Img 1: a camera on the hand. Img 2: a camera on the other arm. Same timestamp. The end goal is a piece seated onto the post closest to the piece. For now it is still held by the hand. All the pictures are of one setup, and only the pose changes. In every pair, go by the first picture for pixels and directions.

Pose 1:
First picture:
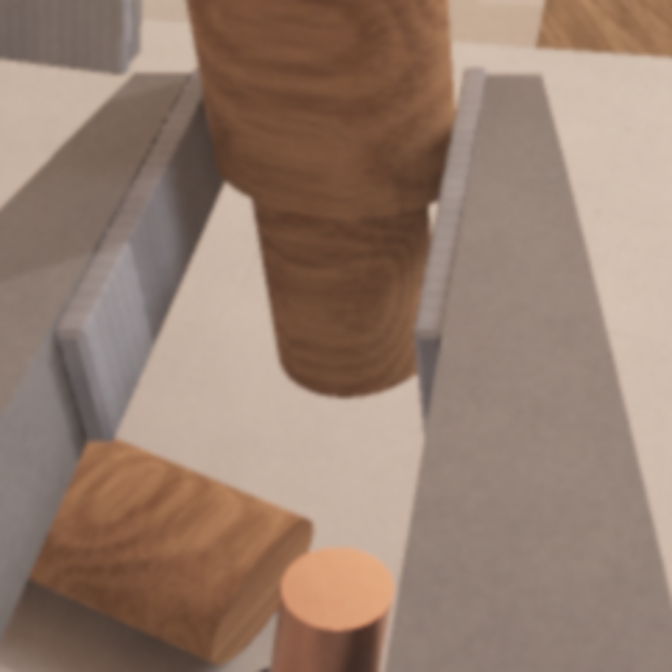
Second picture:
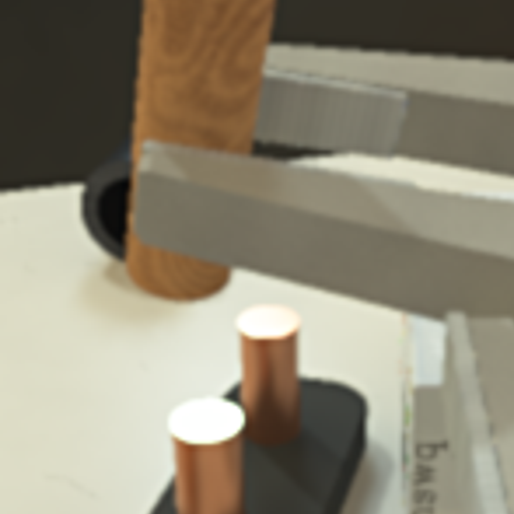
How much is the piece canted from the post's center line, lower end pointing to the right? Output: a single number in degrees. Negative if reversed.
12
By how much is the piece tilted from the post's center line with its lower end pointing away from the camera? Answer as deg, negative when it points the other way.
9
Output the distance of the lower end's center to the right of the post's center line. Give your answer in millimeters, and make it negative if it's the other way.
-1.8
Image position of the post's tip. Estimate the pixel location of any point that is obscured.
(338, 586)

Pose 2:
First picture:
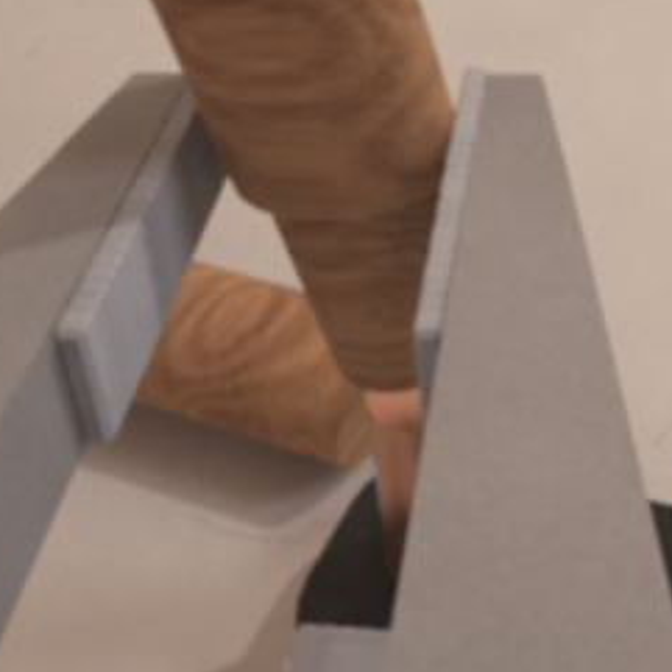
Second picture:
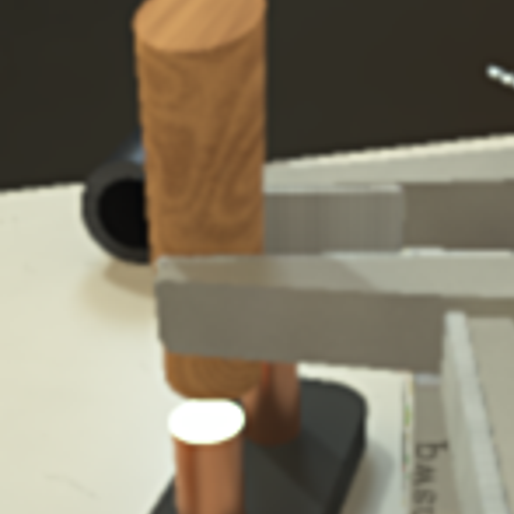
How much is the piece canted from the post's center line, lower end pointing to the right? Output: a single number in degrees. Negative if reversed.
11
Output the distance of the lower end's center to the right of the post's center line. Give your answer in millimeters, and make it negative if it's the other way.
-0.4
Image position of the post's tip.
(422, 390)

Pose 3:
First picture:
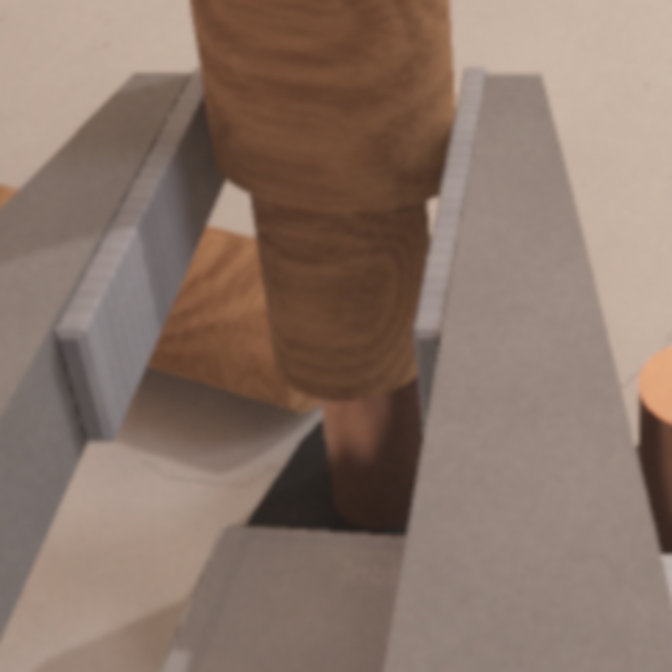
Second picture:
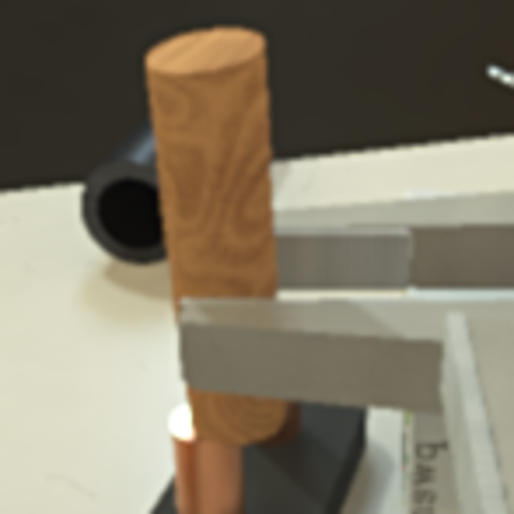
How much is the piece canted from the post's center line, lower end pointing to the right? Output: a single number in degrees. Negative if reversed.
-1
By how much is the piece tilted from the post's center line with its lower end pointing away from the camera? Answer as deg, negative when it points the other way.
-2
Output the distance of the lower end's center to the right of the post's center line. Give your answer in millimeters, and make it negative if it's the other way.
-1.5
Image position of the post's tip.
(367, 315)

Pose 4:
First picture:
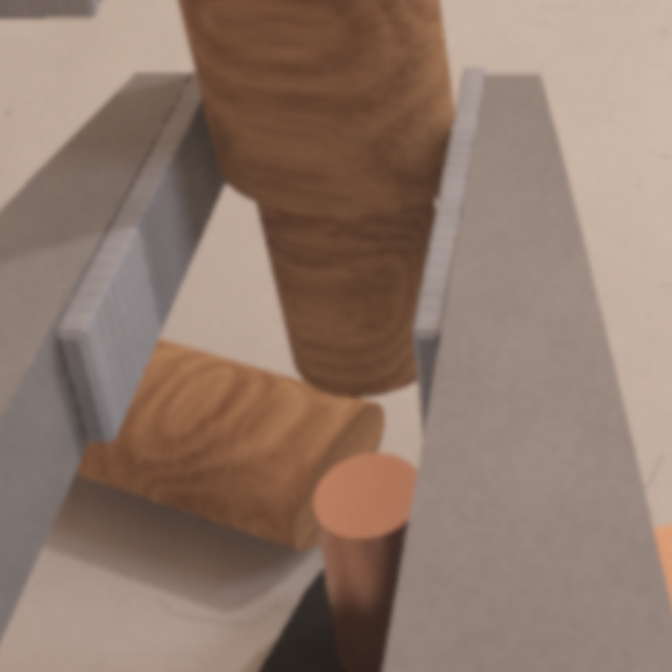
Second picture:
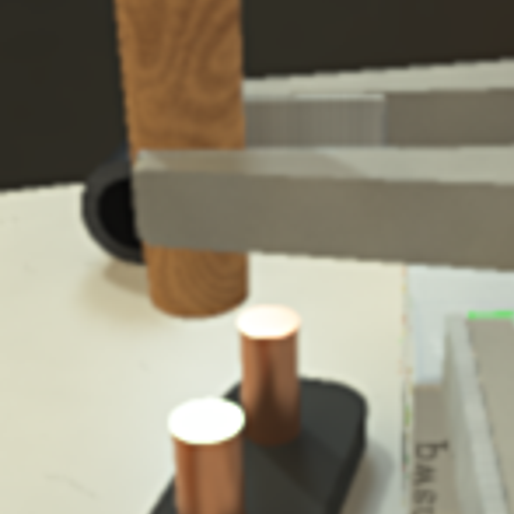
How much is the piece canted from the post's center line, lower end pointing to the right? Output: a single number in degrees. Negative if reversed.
3
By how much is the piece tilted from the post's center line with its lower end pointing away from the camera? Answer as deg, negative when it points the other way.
-1
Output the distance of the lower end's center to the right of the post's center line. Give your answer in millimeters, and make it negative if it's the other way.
2.6
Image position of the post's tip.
(368, 494)

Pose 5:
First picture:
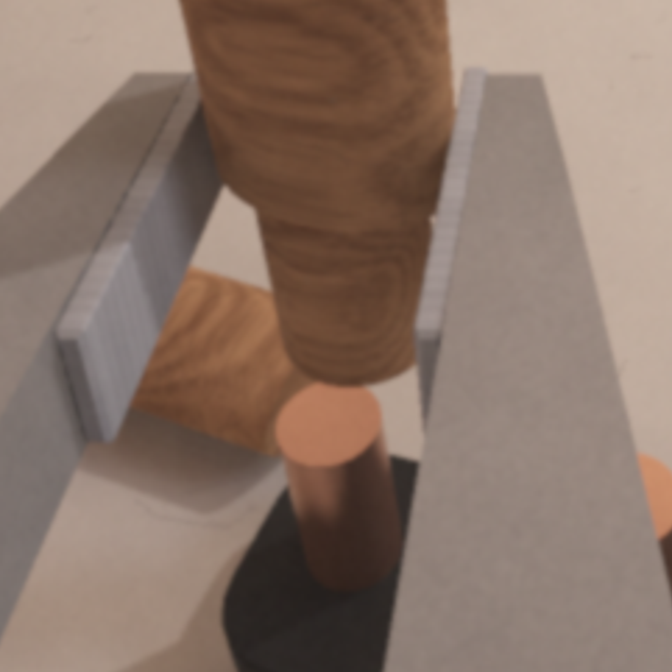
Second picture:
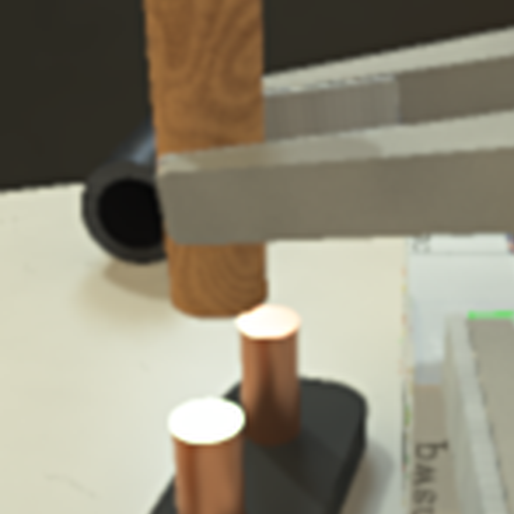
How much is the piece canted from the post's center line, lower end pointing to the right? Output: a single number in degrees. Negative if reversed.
-1
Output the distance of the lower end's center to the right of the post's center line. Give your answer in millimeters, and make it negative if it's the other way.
5.5
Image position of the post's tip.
(329, 421)

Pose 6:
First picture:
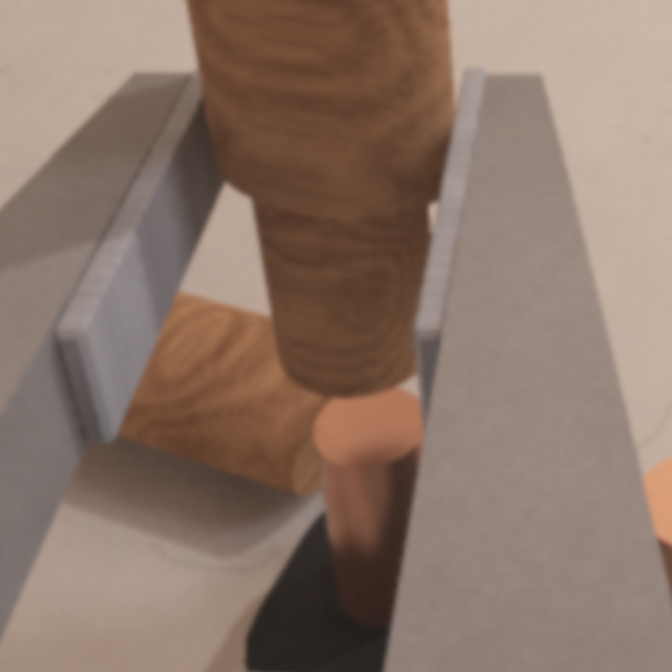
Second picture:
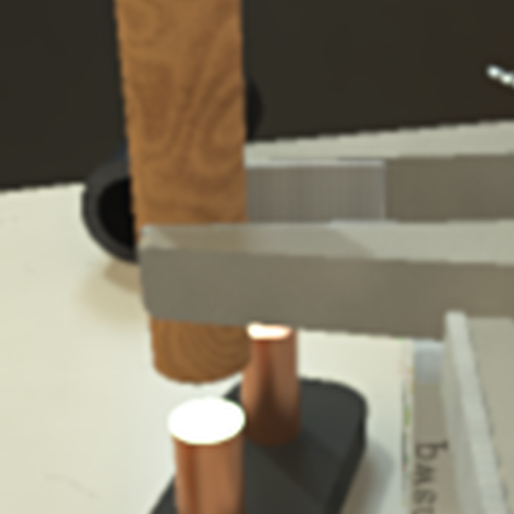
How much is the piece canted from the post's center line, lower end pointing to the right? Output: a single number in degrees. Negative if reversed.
0
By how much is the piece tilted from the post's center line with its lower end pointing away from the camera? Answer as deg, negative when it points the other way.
0
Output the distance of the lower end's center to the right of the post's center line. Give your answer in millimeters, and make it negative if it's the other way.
0.0
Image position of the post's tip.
(370, 424)
